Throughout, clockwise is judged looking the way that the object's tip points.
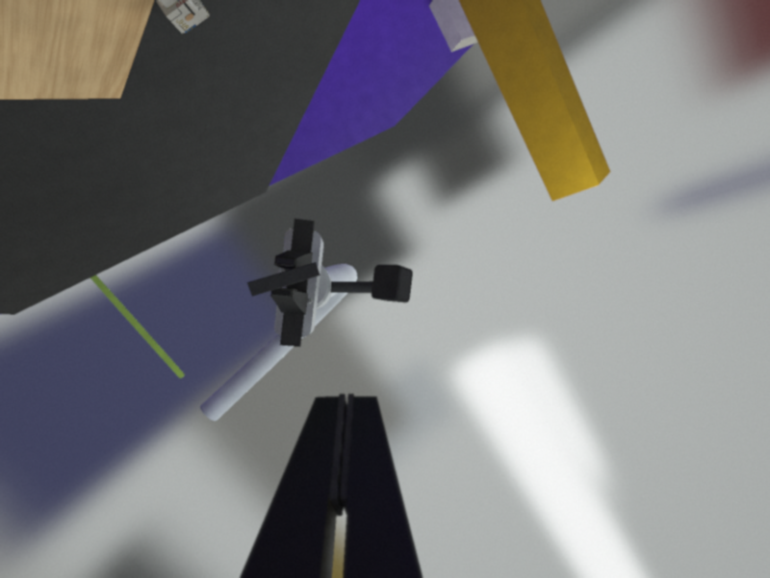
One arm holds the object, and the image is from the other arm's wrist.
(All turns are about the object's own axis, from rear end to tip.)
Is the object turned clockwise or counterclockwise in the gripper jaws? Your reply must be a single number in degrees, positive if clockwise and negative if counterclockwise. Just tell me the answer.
24.7

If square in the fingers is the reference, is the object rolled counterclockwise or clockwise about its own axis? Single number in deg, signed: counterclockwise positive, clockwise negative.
-24.7
